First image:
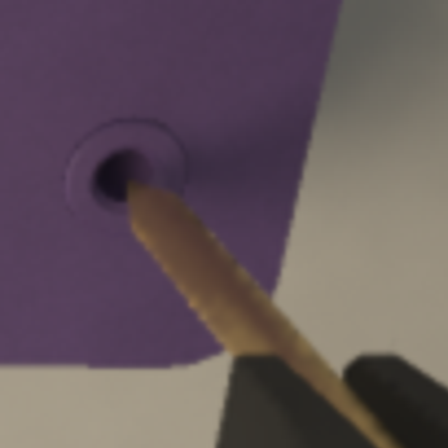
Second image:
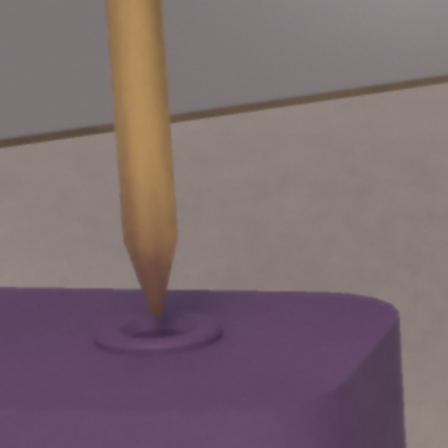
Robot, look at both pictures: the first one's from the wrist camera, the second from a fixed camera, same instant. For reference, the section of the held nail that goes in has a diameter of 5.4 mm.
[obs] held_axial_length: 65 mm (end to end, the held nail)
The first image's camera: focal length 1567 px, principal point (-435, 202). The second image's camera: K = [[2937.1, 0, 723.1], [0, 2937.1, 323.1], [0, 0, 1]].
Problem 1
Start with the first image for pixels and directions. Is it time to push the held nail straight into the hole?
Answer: Yes. It's lined up and straight, so guide it straight in.
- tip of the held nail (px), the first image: (130, 183)
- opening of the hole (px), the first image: (128, 179)
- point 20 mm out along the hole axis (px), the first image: (201, 266)
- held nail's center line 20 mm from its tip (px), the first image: (204, 271)
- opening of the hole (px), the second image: (158, 327)
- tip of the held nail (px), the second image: (156, 317)
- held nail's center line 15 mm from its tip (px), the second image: (145, 170)
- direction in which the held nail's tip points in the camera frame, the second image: [0.02, 0.96, 0.27]
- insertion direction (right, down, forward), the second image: [0.02, 0.96, 0.27]
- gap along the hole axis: 1 mm
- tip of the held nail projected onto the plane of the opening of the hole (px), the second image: (157, 328)
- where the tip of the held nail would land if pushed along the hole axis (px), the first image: (127, 179)
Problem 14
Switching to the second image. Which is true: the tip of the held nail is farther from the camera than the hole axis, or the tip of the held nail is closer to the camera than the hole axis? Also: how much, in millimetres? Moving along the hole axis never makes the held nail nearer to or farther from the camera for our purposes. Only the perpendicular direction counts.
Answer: 0 mm
